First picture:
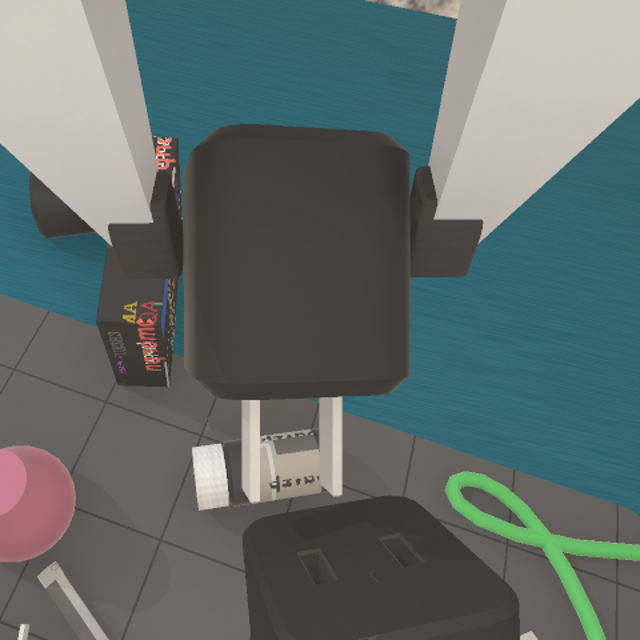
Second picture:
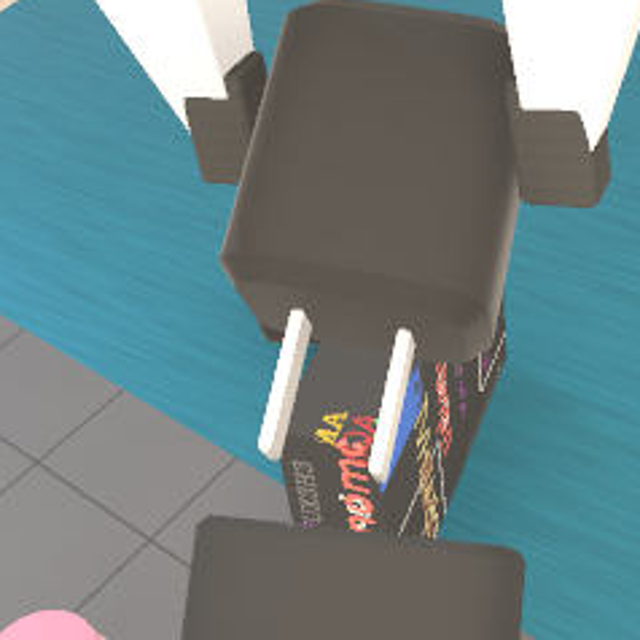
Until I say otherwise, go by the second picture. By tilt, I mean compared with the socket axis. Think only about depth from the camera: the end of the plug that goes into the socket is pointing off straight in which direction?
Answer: Toward the camera

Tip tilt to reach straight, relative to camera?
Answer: 4° away from the camera.

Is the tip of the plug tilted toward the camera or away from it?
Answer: toward

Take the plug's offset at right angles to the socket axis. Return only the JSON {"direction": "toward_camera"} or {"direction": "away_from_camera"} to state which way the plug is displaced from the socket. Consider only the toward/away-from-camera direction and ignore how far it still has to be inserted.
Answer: {"direction": "away_from_camera"}

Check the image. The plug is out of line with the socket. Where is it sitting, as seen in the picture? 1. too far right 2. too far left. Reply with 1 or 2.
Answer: 2

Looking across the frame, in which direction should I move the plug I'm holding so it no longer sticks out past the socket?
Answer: To the right.

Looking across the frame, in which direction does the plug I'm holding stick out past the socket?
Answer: To the left.

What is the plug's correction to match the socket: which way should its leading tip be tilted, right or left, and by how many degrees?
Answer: Right, 6 degrees

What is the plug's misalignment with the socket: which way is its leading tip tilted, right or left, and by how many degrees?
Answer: Left, 6 degrees

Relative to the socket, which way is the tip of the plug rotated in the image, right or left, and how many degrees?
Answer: Left, 6 degrees
